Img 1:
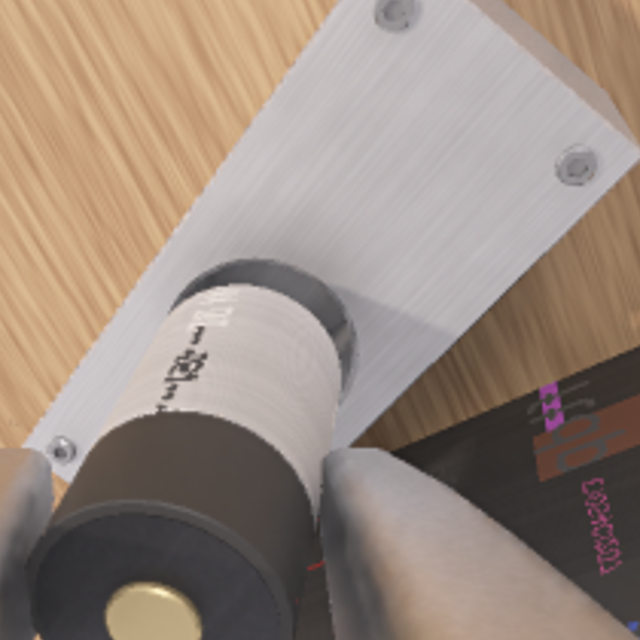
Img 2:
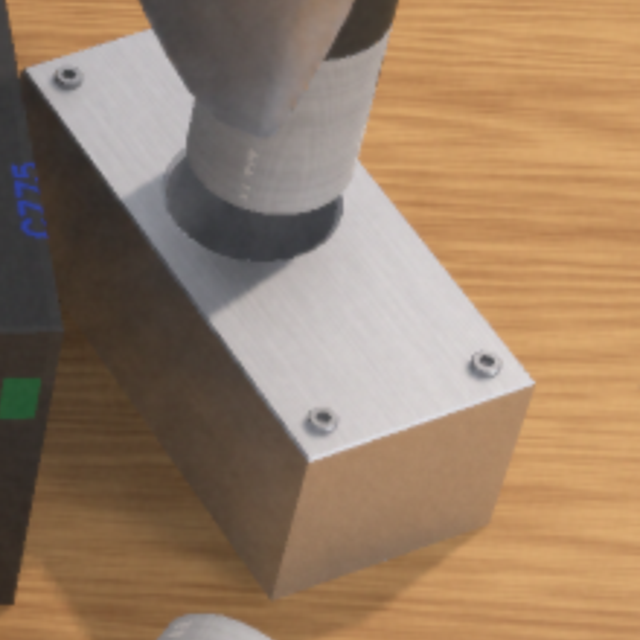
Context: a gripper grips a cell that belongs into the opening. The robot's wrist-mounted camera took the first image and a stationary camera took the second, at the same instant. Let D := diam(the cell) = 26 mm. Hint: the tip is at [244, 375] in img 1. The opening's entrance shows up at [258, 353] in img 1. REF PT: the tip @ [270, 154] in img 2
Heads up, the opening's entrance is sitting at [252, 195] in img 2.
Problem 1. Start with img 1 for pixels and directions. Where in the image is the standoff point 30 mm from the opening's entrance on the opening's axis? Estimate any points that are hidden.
[219, 463]
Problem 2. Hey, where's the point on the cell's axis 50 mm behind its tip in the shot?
[154, 618]
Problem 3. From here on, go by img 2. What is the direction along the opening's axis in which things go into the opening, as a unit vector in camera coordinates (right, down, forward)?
[0.03, 0.63, 0.77]
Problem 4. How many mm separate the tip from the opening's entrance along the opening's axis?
9 mm
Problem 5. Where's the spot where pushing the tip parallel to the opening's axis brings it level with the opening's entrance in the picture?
[260, 196]
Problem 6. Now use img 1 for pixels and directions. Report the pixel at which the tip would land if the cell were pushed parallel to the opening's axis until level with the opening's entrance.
[255, 346]
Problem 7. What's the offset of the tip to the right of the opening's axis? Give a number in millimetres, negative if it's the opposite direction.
-1
